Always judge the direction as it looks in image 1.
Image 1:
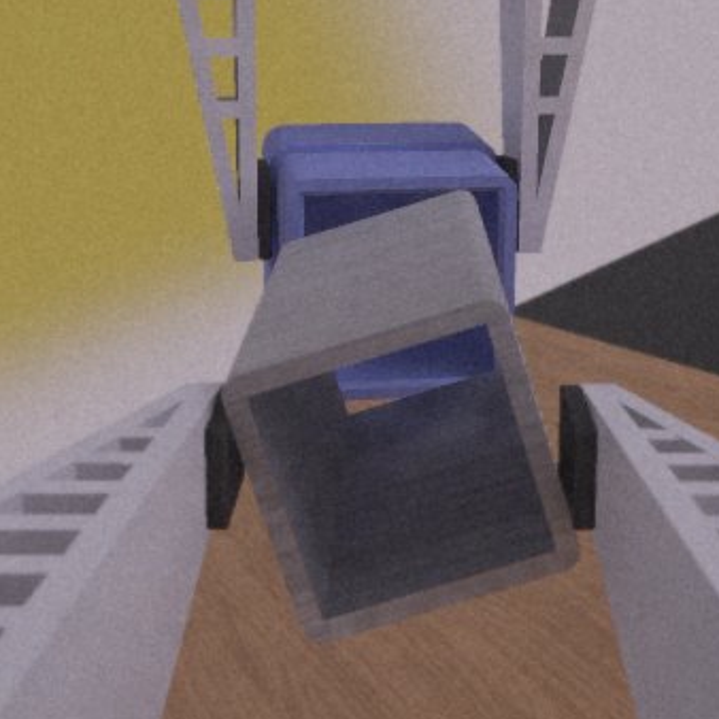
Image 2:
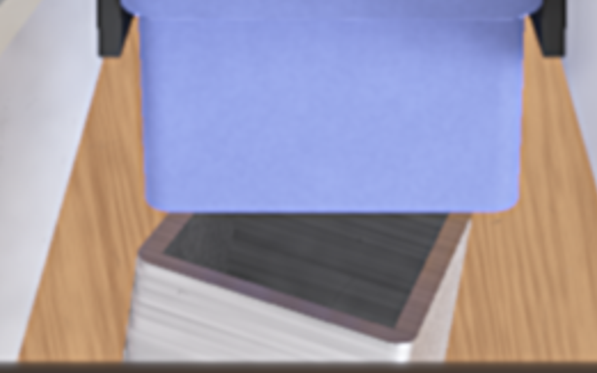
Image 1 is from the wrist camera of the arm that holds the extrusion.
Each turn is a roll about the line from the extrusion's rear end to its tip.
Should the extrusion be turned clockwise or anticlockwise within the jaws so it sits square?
Clockwise
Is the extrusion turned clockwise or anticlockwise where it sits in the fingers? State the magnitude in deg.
Anticlockwise, 18°
